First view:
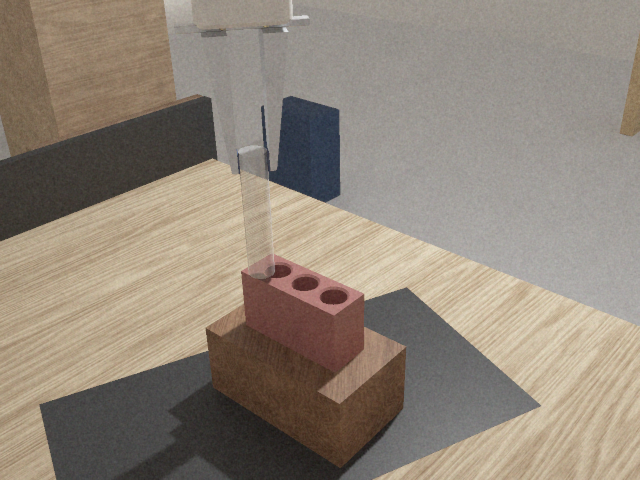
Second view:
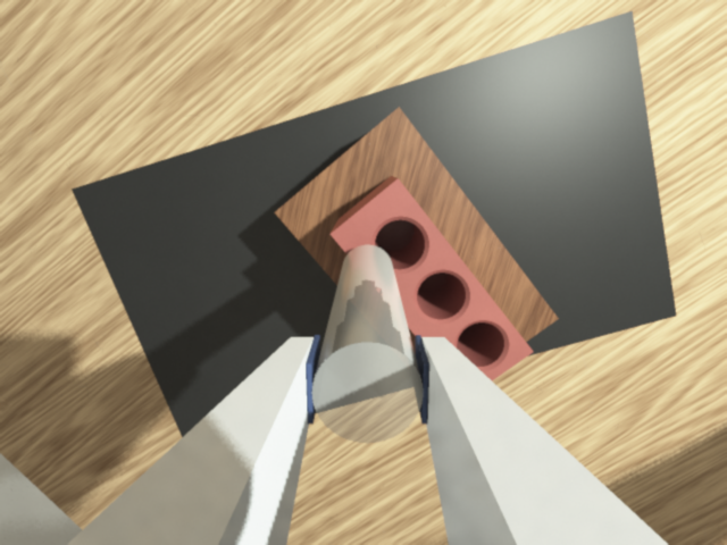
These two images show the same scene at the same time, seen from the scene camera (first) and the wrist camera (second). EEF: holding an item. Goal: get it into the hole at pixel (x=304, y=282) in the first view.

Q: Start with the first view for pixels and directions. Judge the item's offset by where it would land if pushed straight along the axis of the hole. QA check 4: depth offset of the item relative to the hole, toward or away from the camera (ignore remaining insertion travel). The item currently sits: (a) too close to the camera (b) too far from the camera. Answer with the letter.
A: b
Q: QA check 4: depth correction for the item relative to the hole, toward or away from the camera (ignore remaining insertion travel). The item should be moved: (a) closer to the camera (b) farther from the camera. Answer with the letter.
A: a
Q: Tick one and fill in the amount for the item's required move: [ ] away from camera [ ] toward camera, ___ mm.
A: Toward camera, 13 mm
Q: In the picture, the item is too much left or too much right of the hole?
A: Too much left
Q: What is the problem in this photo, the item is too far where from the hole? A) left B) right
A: A
